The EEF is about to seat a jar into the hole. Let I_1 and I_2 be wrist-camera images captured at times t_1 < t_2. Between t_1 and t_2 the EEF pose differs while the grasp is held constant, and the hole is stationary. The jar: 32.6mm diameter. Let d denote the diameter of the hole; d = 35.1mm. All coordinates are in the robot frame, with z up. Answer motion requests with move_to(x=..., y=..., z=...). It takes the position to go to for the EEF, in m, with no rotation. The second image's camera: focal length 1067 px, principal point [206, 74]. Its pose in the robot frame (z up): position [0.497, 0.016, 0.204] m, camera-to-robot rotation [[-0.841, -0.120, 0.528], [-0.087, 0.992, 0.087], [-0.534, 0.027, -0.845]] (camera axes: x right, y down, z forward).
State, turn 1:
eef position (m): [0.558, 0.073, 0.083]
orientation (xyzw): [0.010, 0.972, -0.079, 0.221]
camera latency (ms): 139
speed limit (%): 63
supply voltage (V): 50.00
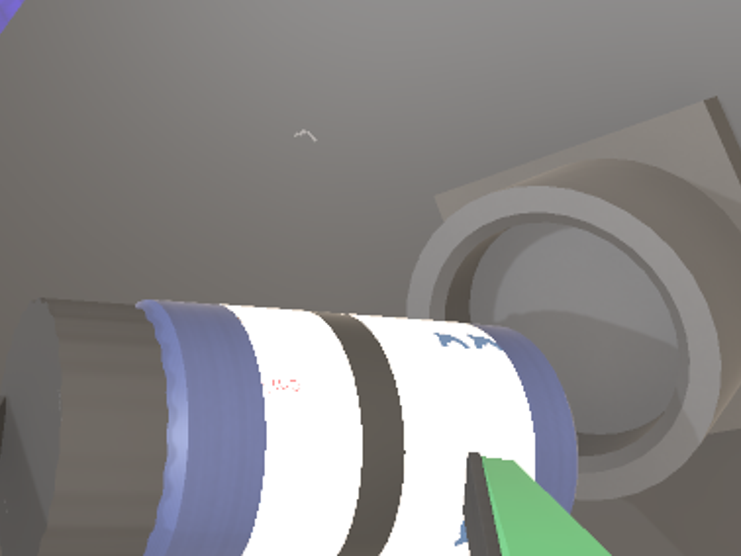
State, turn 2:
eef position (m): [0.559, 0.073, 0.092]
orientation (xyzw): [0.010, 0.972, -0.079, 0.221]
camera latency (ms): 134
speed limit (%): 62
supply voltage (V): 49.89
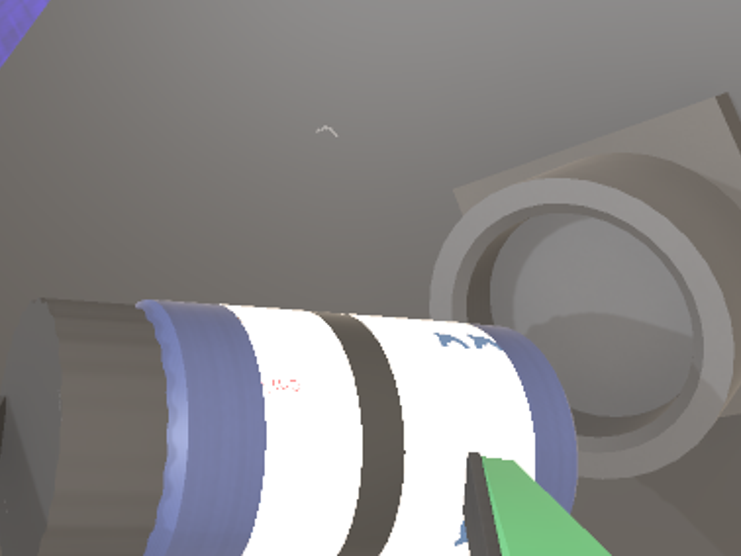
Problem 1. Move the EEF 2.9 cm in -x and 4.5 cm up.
move_to(x=0.530, y=0.073, z=0.137)
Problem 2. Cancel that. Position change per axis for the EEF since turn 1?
[0.001, 0.000, 0.009]
